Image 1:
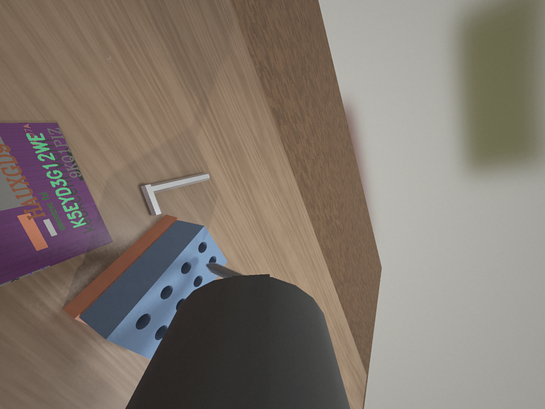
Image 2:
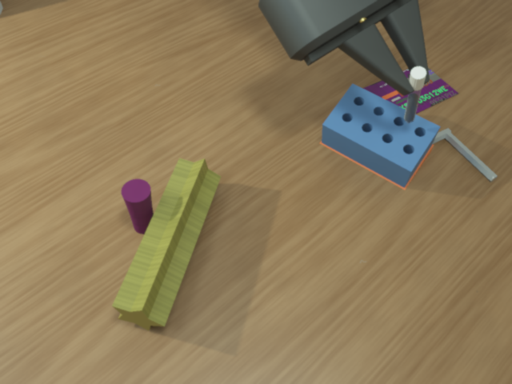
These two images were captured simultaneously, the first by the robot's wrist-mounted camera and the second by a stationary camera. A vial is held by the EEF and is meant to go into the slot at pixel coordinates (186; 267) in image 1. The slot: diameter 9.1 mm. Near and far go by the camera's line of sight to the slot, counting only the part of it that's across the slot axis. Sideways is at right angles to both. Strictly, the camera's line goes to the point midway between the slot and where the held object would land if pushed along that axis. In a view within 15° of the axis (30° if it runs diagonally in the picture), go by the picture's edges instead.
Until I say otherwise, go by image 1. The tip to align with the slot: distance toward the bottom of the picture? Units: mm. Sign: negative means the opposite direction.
+6.8
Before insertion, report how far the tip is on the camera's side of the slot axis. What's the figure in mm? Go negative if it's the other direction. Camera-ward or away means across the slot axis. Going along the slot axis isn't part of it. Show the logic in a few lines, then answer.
Image 1: tip at (206, 264), slot at (186, 267)
Image 2: tip at (408, 122), slot at (399, 121)
Let g be the gap along the axis, d the offset away from image 1's camera, and s the offset downward in image 1
s ≈ -6.8 mm
In image 1 it looks 12.1 mm out along the axis: 0.71 g + 0.71 d + 0.02 s = 12.1
In image 2 it looks 1.0 mm out along the axis: 0.54 g - 0.84 d - 0.08 s = 1.0
Solving: g = 10.8 mm, d = 6.4 mm
Final answer: -6.4
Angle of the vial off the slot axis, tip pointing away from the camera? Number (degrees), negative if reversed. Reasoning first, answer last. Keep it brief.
Tip at (206, 264)
20 mm back along its center line: (226, 273)
If it were straight, that would be at (226, 271)
The difference has a component of 1.0 px further from the camera
At about 0.8 px/mm, that's 1.0 / 0.8 = 1.2 mm
Its rear end leans asin(1.2 / 20) = 3° that way, so its tip points nearer to the camera
Final answer: -3
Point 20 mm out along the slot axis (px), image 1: (205, 275)
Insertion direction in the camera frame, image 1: [-0.88, -0.11, 0.45]
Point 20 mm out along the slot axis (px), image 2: (403, 108)
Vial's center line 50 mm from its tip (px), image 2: (415, 89)
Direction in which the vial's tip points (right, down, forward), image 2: [0.20, 0.35, 0.91]
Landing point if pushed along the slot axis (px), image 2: (406, 129)
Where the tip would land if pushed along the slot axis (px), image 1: (196, 261)
